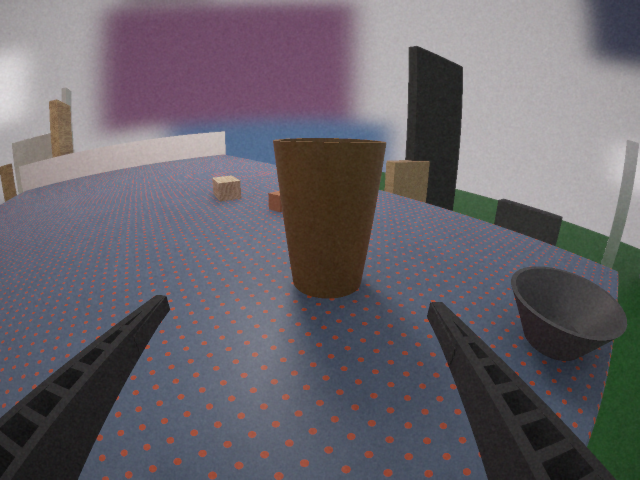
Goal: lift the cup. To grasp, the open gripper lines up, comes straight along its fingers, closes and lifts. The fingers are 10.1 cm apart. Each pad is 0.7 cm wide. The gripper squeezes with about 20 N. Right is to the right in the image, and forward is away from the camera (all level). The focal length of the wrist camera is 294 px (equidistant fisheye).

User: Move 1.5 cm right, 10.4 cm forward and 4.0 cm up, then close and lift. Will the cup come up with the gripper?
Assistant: Yes
